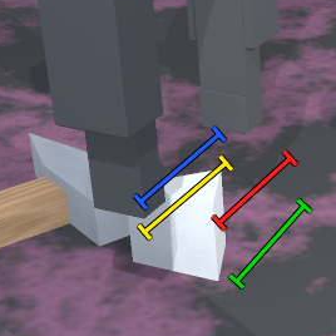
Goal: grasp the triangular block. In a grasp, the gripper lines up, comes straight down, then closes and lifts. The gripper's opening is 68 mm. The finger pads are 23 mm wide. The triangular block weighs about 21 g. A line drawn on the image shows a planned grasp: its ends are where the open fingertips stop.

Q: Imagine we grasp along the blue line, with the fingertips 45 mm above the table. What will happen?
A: The fingers miss it, and close on air.
